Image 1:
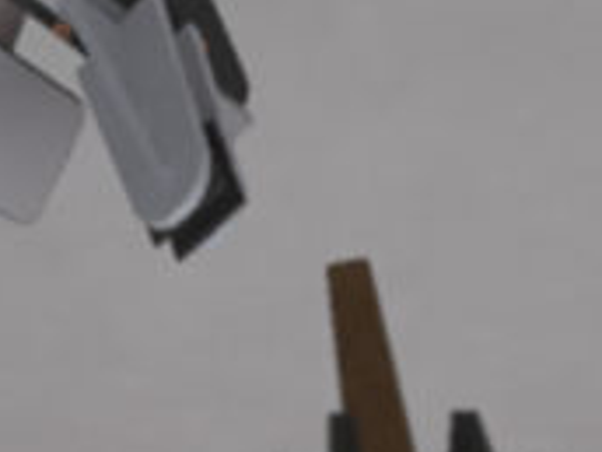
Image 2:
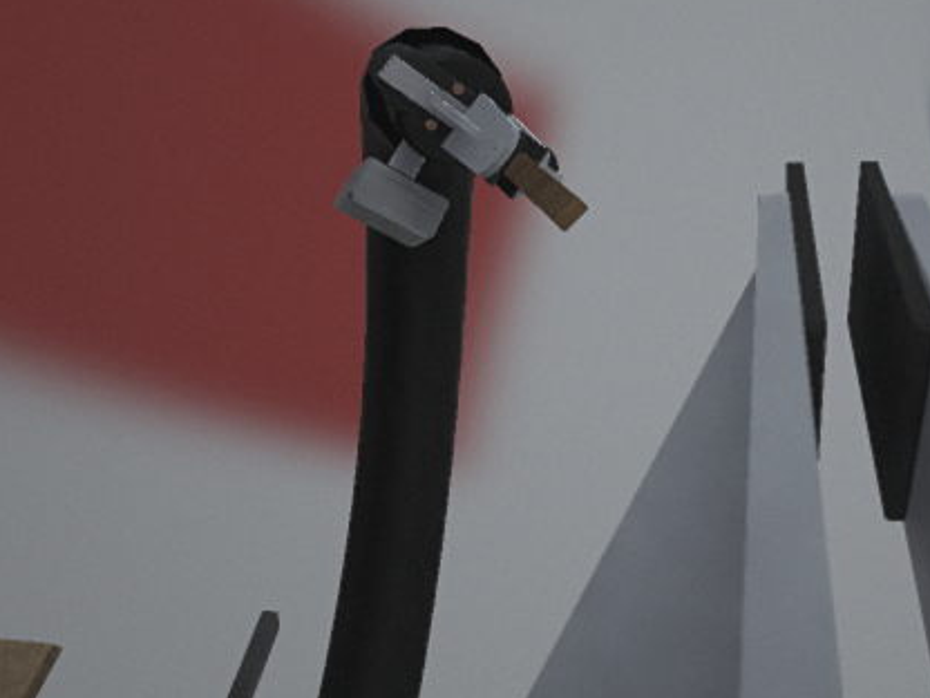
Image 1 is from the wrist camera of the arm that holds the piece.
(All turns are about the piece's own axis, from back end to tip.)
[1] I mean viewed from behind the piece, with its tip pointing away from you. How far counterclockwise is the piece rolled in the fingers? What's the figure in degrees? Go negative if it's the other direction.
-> 9.4
